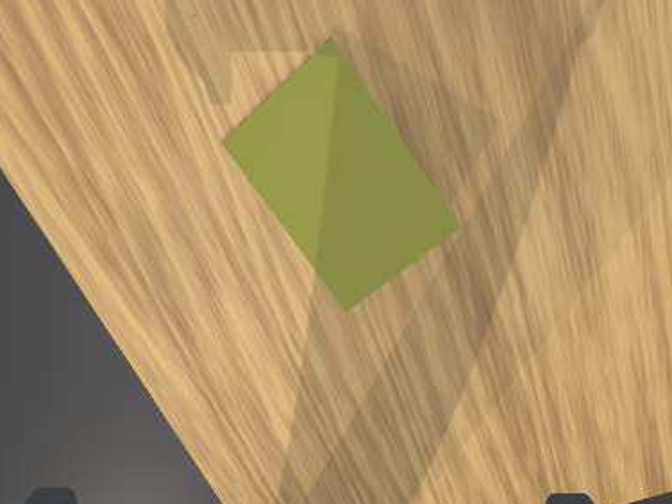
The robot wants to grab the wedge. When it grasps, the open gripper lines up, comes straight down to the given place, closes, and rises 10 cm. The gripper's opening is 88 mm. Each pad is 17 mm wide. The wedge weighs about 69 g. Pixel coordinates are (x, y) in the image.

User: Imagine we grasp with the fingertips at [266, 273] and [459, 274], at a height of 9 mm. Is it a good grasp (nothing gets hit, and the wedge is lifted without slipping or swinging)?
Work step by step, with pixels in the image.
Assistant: Way in: clear.
The fingers overlap it by 18 mm from their tips.
They meet a corner or a slope.
That's too steep for friction to hold.
Answer: No
